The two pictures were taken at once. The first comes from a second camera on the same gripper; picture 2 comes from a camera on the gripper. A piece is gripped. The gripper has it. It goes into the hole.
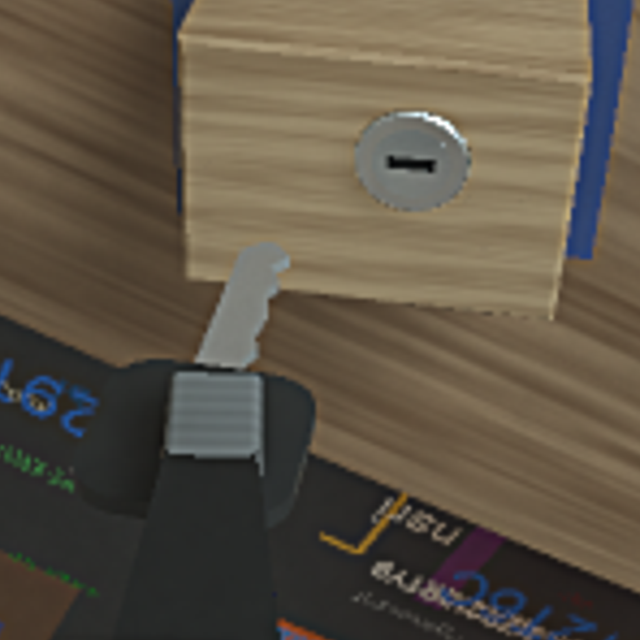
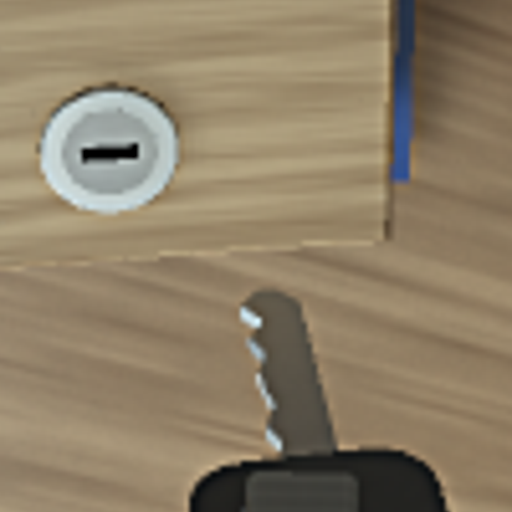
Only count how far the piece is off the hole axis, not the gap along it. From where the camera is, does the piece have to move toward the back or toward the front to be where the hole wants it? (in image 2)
front

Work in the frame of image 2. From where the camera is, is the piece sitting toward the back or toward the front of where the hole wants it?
back

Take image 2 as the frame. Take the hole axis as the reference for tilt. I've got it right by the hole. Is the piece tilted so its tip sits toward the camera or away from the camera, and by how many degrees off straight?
Tip toward the camera, 3°

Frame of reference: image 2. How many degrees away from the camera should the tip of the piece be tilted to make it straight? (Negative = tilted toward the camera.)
3°

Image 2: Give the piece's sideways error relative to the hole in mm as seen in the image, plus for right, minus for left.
+18.8 mm

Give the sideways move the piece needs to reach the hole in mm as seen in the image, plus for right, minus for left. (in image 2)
-18.8 mm

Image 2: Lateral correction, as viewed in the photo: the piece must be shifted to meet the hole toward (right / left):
Left
